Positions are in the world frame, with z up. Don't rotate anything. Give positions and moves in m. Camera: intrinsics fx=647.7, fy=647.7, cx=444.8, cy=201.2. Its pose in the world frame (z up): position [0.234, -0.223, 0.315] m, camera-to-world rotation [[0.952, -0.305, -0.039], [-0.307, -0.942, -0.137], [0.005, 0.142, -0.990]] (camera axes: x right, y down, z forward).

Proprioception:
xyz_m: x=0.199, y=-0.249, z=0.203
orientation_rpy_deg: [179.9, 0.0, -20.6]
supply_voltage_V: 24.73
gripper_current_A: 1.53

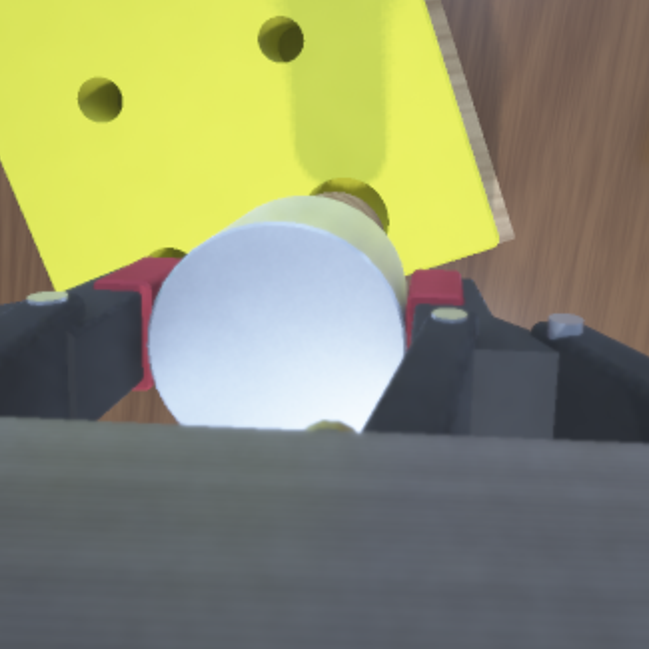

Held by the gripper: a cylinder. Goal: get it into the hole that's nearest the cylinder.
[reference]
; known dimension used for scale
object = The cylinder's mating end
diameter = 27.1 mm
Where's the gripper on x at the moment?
0.199 m
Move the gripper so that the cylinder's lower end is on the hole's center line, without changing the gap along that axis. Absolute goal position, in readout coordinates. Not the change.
x=0.198, y=-0.248, z=0.203
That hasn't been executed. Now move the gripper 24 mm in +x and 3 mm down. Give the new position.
x=0.223, y=-0.249, z=0.200
